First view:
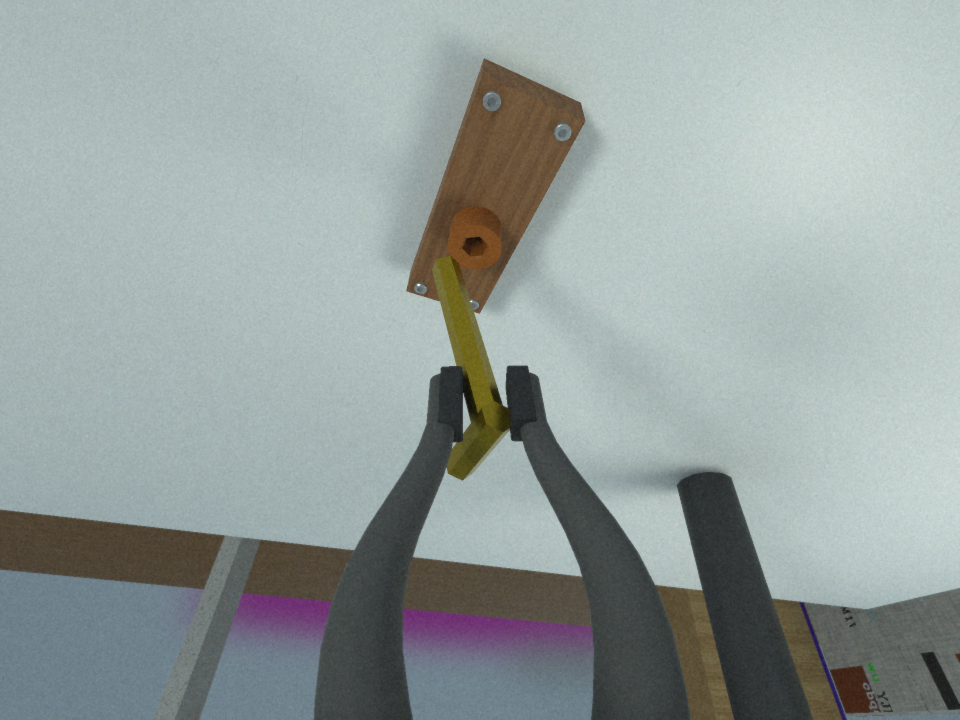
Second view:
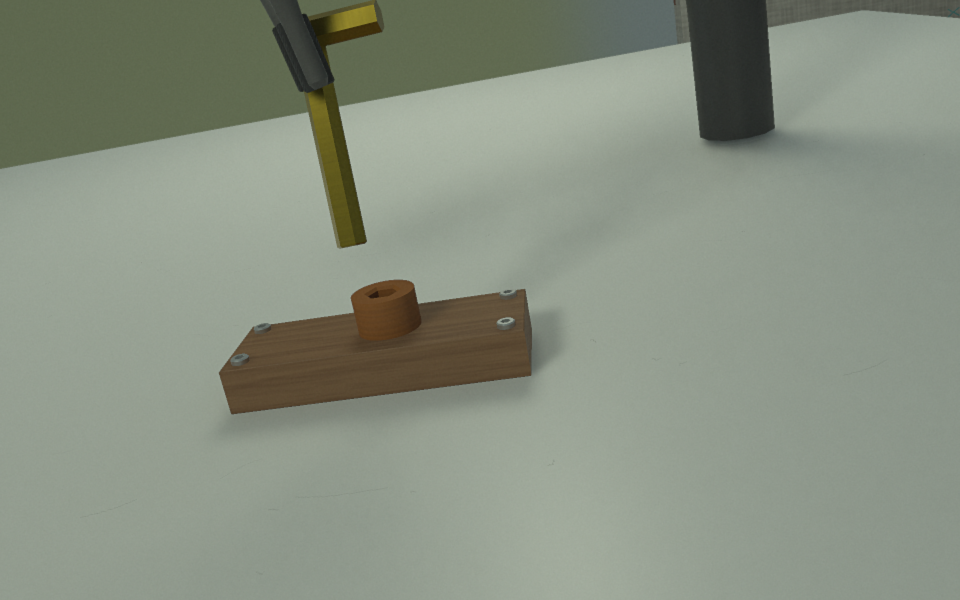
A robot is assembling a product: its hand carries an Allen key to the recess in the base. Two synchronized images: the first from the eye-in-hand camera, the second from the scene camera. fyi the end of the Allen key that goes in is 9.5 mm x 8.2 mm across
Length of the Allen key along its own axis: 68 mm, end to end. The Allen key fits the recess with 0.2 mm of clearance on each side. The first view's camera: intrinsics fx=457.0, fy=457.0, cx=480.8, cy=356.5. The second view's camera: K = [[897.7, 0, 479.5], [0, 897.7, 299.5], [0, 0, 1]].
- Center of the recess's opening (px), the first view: (474, 248)
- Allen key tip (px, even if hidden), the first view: (445, 265)
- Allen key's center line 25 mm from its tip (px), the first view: (460, 318)
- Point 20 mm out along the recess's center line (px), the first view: (471, 283)
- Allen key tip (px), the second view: (352, 246)
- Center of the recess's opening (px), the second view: (382, 291)
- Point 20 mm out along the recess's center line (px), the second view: (369, 231)
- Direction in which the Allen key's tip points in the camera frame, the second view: [0.20, 0.98, 0.08]
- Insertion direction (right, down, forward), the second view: [0.17, 0.92, 0.35]
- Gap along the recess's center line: 19.3 mm
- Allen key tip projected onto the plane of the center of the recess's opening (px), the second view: (366, 305)
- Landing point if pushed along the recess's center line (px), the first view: (449, 231)
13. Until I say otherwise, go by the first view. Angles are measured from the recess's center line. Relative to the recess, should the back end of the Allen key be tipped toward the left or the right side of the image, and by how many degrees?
Toward the left side, 16 degrees
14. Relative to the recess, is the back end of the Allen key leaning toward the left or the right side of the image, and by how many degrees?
Toward the right side, 16 degrees
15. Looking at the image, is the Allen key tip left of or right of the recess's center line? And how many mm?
9.9 mm left
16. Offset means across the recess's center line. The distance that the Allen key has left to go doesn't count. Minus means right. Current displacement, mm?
9.9 mm
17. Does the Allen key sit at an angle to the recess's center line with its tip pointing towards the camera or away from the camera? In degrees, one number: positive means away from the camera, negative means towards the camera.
-1
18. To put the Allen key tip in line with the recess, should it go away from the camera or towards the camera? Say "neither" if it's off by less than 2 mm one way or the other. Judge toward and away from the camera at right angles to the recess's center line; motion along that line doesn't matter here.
Away
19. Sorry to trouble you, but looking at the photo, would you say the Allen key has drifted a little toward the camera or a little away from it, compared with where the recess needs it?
toward
